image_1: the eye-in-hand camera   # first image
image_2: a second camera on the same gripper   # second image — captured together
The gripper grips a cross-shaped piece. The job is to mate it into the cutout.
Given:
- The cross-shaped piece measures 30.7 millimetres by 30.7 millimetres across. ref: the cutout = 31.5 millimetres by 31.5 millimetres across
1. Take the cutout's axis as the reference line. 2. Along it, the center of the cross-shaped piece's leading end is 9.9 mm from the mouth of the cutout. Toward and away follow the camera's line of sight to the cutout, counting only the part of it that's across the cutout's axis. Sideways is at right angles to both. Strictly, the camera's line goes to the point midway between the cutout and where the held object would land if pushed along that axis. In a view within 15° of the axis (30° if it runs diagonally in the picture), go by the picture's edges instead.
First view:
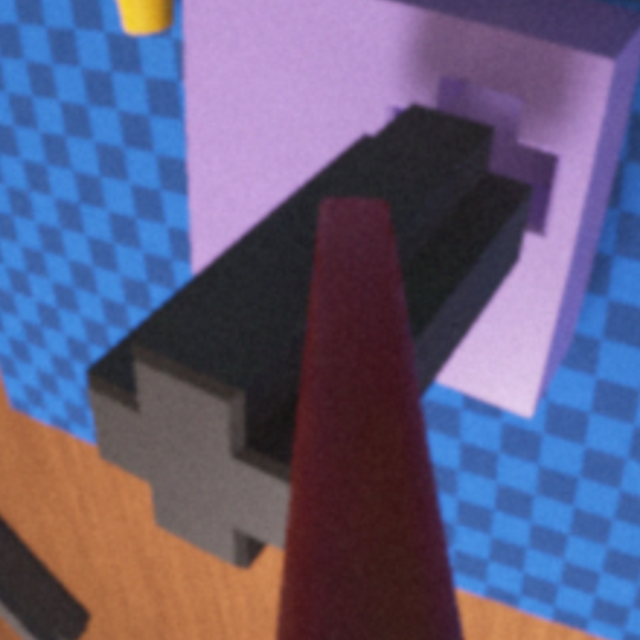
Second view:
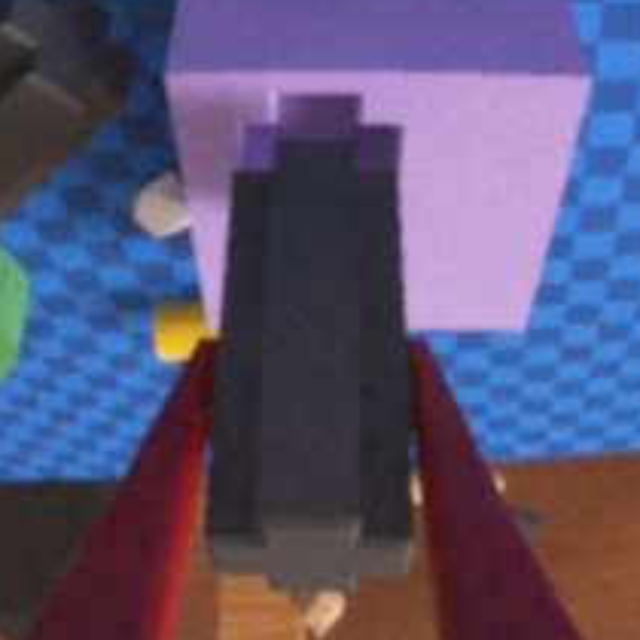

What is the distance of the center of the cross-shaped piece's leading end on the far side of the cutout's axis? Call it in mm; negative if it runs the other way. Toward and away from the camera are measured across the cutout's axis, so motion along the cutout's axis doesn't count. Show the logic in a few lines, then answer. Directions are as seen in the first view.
The first view: leading end at (445, 192), cutout at (466, 168)
The second view: leading end at (316, 192), cutout at (316, 155)
Let g be the gap along the axis, d the offset away from the first view's camera, and s the offset to the right in the first view
s ≈ 0.0 mm
In the first view it looks 5.5 mm out along the axis: 0.56 g + 0.83 d = 5.5
In the second view it looks 0.0 mm across the axis (right is positive): 0.88 d + 0.47 s = 0.0
Solving: g = 9.8 mm, d = 0.0 mm
Final answer: 0.0
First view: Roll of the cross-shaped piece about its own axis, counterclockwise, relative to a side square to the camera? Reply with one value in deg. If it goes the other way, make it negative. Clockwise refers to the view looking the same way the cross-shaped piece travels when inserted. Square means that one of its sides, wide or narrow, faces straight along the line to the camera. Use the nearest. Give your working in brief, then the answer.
Across its leading end, its midline runs from (371, 168) to (523, 218)
Square to the camera, that would run from (383, 136) to (506, 249)
So it's rolled about 30° counterclockwise
Final answer: 30
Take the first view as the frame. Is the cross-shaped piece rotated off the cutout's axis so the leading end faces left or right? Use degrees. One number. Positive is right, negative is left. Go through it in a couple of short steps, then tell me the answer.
Leading end at (445, 192)
50 mm back along its center line: (292, 357)
If it were straight, that would be at (292, 358)
The difference has a component of 1.0 px left
At about 7.67 px/mm, that's 1.0 / 7.67 = 0.1 mm
Its tail end leans asin(0.1 / 50) = 0° that way
Final answer: 0
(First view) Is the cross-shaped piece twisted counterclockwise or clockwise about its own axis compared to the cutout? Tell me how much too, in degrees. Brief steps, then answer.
Across its leading end, its midline runs from (371, 168) to (523, 218)
Matched to the cutout, that would run from (371, 168) to (523, 218)
So it's rolled about 0°
Final answer: 0°
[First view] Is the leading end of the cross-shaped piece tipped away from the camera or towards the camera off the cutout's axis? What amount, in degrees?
0°
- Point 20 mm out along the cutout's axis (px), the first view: (420, 219)
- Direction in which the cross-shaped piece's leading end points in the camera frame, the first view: [0.47, -0.53, 0.70]
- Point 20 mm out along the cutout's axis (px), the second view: (315, 233)
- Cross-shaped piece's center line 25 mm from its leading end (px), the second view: (314, 299)
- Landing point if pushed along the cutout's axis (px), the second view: (316, 155)
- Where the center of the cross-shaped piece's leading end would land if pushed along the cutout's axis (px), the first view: (467, 168)
